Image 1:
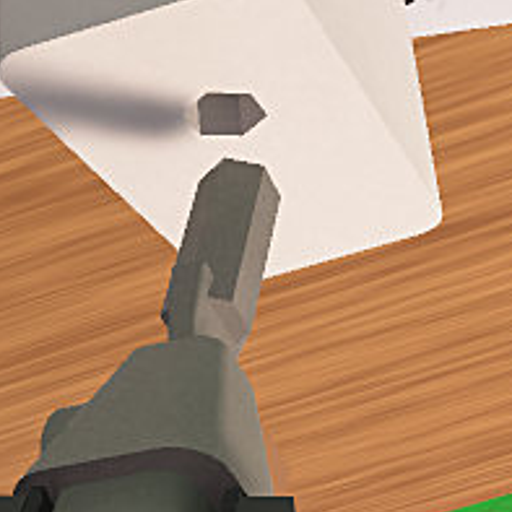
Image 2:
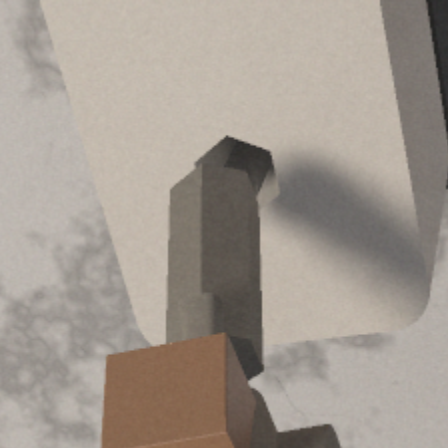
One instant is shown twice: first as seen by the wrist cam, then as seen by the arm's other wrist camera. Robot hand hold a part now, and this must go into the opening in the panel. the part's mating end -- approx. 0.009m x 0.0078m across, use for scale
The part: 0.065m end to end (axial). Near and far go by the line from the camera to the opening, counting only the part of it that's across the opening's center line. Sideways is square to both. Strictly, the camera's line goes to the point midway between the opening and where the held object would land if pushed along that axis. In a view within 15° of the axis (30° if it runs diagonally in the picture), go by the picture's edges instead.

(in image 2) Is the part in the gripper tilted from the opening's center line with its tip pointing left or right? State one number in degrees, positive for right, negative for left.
-17
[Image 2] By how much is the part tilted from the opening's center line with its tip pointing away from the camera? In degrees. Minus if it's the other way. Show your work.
Tip at (214, 194)
20 mm back along its center line: (214, 349)
If it were straight, that would be at (169, 288)
The difference has a component of 43.7 px away from the camera
At about 9.77 px/mm, that's 43.7 / 9.77 = 4.5 mm
Its back end leans asin(4.5 / 20) = 13° that way, so its tip points toward the camera
Answer: -13
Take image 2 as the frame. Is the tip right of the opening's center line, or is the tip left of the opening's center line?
left
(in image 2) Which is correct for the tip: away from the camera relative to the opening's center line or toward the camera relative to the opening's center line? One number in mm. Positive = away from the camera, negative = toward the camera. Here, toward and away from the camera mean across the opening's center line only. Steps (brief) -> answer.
Image 2: tip at (214, 194), opening at (237, 178)
Image 1: tip at (240, 186), opening at (225, 114)
Let g be the gap along the axis, d the offset away from image 2's camera, and s the offset to the right in image 2
s ≈ -1.3 mm
In image 2 it looks 2.3 mm out along the axis: 0.43 g + 0.9 d + 0.01 s = 2.3
In image 1 it looks 8.0 mm out along the axis: 0.82 g - 0.56 d - 0.16 s = 8.0
Solving: g = 8.5 mm, d = -1.5 mm
Answer: -1.5
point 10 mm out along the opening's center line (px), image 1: (233, 189)
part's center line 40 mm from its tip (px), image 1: (168, 467)
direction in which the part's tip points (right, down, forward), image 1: [-0.02, -0.69, 0.73]
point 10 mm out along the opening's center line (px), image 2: (218, 218)
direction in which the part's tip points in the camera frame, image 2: [0.00, -0.81, 0.59]
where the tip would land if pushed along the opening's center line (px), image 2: (231, 161)
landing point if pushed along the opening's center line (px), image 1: (234, 123)
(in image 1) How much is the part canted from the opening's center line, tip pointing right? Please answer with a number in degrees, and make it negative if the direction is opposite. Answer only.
13
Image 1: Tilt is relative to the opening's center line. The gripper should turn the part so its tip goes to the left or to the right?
So the tip goes to the left.
